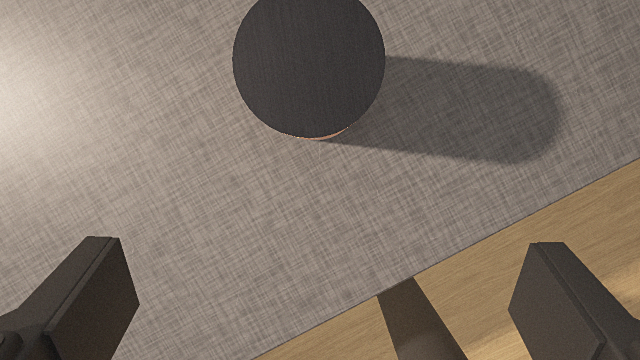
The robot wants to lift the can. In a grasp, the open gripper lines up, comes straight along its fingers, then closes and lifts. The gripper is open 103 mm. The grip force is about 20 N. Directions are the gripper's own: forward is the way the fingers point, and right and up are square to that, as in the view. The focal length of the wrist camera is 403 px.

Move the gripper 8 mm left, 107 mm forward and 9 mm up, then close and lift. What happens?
It's held firmly, and lifts cleanly.

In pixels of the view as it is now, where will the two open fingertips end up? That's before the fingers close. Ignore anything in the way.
(201, 103) and (414, 105)

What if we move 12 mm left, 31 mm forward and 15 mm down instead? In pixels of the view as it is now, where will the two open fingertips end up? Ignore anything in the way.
(144, 240) and (436, 244)

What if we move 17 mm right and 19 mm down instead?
(203, 320) and (560, 326)

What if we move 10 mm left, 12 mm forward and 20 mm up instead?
(95, 185) and (479, 189)
